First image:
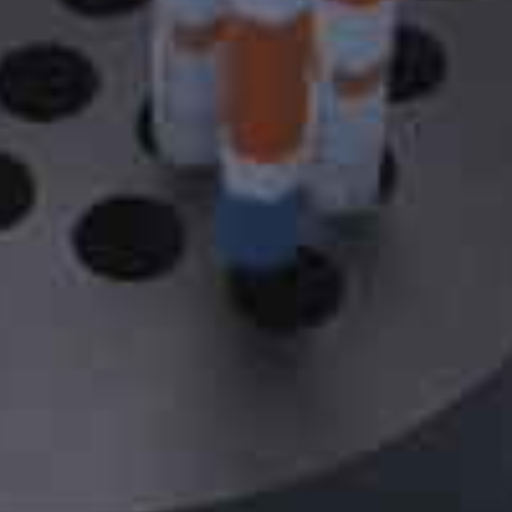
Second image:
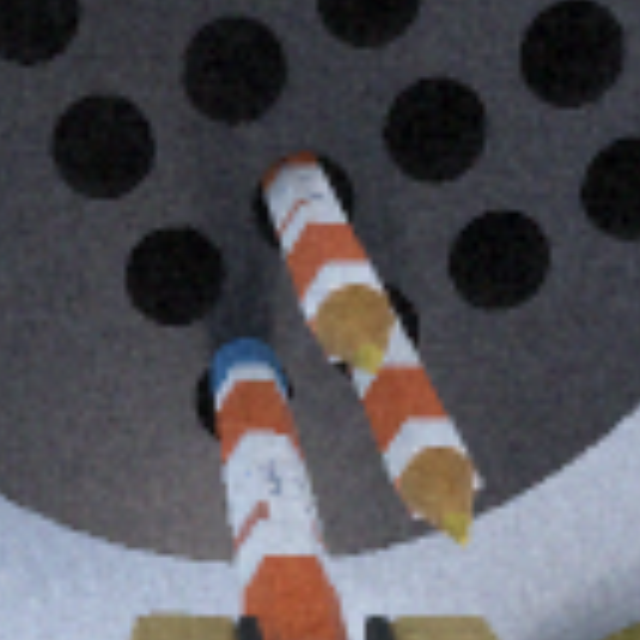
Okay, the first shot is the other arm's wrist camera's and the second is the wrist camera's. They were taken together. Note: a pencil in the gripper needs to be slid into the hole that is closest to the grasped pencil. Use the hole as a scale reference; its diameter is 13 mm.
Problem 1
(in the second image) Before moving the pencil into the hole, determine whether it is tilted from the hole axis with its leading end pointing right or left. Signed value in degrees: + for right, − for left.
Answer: 0
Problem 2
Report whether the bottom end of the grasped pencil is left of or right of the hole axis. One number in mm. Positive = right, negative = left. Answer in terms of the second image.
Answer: 1
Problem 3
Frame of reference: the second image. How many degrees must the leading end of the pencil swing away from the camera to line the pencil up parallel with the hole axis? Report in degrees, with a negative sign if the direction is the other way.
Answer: 0
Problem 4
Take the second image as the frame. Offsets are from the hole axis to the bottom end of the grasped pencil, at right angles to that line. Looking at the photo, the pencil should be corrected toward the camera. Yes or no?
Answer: No
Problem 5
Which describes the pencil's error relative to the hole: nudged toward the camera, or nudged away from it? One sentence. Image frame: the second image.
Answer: It's nudged toward the camera.
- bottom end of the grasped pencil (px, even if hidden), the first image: (258, 243)
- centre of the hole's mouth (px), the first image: (285, 286)
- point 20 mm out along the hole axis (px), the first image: (292, 165)
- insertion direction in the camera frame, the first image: [0.02, 0.66, 0.75]
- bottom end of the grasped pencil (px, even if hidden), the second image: (245, 370)
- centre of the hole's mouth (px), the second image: (243, 399)
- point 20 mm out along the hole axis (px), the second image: (252, 447)
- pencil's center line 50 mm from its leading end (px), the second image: (271, 502)
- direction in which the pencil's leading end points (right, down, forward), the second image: [-0.01, -0.40, 0.92]
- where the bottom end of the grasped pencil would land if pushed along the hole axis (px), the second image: (244, 364)
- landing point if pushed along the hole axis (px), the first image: (257, 260)
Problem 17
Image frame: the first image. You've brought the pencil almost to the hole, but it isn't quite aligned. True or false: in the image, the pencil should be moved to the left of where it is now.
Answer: False
